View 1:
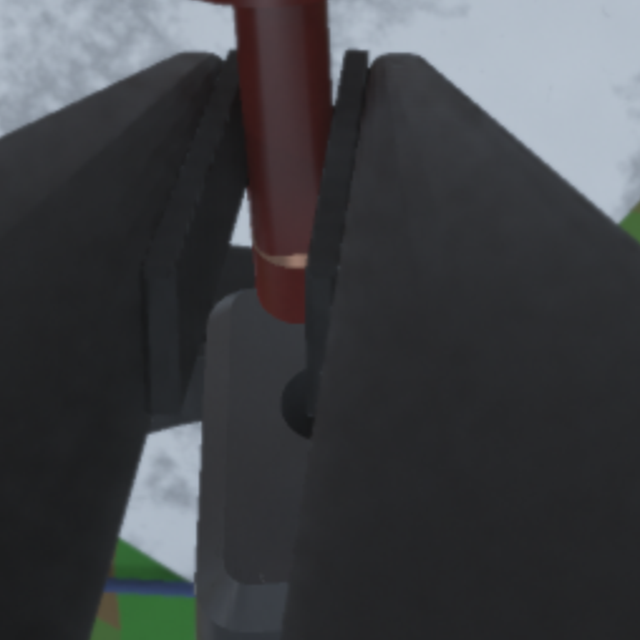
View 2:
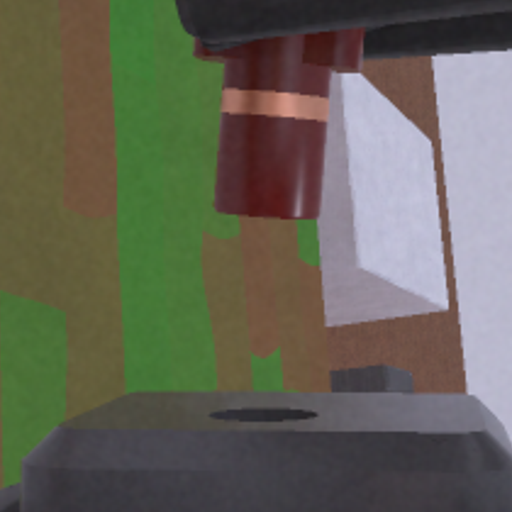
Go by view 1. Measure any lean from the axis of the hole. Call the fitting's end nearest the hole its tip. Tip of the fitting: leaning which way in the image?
Right

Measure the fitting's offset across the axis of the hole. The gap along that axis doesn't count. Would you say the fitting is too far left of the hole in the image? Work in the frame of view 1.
Yes

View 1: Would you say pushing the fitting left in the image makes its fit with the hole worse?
Yes

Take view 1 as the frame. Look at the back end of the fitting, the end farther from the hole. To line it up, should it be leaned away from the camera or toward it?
Away

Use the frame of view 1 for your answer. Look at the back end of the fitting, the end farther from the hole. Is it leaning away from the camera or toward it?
Toward it

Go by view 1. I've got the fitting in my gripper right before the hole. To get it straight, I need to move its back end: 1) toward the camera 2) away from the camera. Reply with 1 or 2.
2
